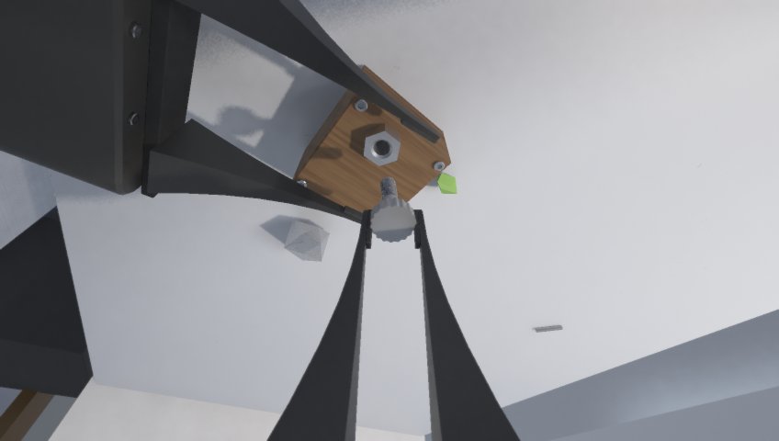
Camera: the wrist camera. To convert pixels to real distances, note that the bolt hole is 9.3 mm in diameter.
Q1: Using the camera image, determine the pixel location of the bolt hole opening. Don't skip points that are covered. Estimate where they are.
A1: (381, 149)
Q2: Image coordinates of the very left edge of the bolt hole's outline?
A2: (373, 149)
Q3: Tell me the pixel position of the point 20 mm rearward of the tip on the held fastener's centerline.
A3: (390, 204)
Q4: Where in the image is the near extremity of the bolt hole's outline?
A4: (381, 141)
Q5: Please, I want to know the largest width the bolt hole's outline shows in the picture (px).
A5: 17
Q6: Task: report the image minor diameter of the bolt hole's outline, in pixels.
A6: 15
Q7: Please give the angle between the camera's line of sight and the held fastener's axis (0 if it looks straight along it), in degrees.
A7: 28.2
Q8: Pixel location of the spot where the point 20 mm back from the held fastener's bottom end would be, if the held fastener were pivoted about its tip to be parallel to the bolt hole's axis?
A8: (387, 208)
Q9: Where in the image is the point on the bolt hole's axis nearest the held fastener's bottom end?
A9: (380, 173)
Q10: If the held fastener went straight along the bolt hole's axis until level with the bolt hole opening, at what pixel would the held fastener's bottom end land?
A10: (388, 159)
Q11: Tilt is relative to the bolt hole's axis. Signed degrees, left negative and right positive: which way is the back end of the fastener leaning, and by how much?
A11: +4.0°
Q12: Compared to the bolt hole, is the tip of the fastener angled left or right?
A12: Left.
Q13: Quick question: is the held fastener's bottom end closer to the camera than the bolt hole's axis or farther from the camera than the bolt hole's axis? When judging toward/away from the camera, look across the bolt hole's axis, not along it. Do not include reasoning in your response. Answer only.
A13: farther
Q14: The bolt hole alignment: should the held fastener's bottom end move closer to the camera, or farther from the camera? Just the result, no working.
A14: closer
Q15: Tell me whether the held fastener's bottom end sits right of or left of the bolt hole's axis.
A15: right
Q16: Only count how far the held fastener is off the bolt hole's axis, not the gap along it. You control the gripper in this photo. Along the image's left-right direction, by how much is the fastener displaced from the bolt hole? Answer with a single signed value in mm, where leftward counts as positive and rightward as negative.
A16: -4 mm
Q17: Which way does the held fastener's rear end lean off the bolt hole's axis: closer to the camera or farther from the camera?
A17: closer
